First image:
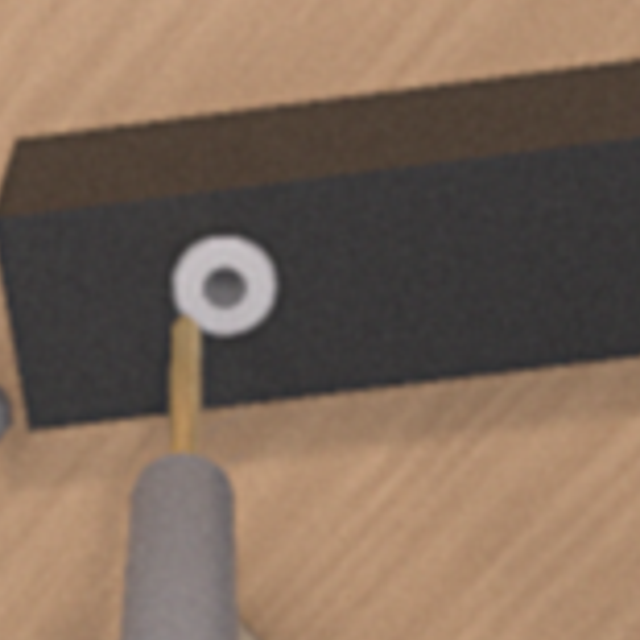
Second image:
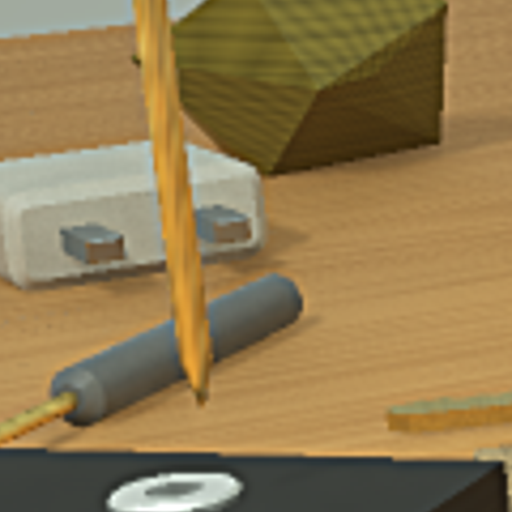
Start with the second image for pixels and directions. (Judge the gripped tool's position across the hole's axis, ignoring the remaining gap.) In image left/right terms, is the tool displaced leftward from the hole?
No
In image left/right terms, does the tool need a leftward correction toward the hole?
Yes
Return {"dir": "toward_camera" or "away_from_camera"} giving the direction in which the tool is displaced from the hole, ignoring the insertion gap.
{"dir": "toward_camera"}
